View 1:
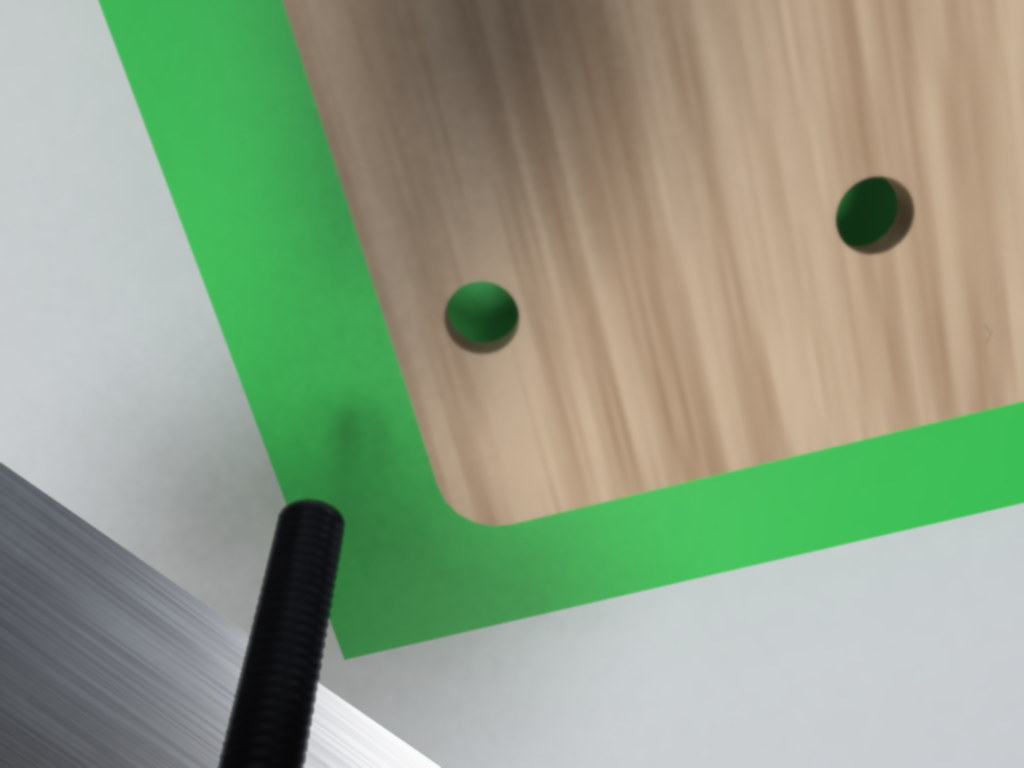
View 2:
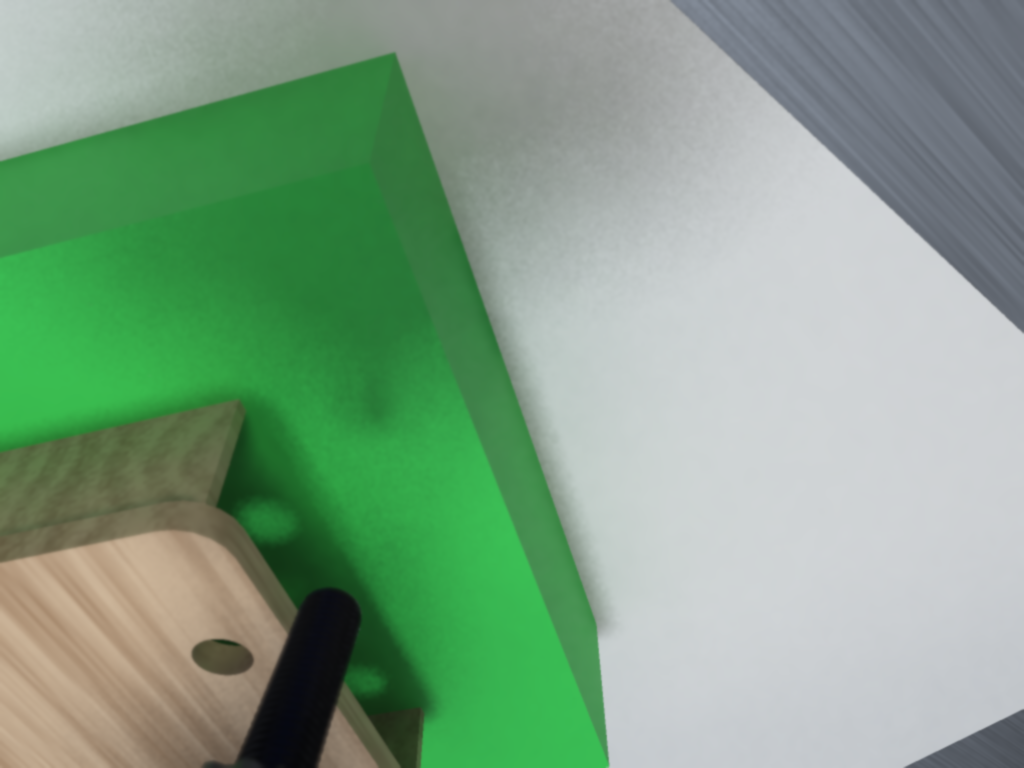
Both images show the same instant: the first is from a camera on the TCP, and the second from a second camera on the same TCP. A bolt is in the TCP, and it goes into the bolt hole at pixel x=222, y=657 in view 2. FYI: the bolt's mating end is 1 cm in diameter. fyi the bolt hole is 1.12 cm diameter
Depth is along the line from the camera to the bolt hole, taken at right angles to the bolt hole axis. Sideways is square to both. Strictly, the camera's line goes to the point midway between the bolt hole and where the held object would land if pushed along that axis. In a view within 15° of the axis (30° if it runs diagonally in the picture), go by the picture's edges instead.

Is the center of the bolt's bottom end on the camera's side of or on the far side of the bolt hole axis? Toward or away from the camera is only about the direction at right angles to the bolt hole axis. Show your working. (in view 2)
View 2: tip at (331, 613), bolt hole at (222, 657)
View 1: tip at (312, 520), bolt hole at (481, 318)
Let g be the gap along the axis, d the offset away from view 2's camera, and s the offset to the right in view 2
s ≈ 16.0 mm
In view 2 it looks -9.3 mm out along the axis: 0.83 g + 0.55 d - 0.03 s = -9.3
In view 1 it looks 33.6 mm out along the axis: 0.25 g - 0.96 d - 0.1 s = 33.6
Solving: g = 11.7 mm, d = -33.6 mm
Answer: camera's side

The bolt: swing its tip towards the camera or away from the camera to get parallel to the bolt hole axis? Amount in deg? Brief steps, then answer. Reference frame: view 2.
If it were straight, the bolt would be seen about 53° from end-on
It's seen about 33° from end-on
Its tail end leans 53 - 33 = 20° towards the camera, so its tip points away from the camera
Answer: 20° towards

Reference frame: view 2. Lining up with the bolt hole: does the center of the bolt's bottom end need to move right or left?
left

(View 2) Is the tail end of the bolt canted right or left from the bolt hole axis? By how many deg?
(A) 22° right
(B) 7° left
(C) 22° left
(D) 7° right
B
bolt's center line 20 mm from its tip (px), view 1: (288, 633)
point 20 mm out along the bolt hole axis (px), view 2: (195, 759)
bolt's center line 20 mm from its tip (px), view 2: (303, 692)
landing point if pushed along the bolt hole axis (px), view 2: (340, 555)
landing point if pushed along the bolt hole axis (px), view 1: (327, 488)
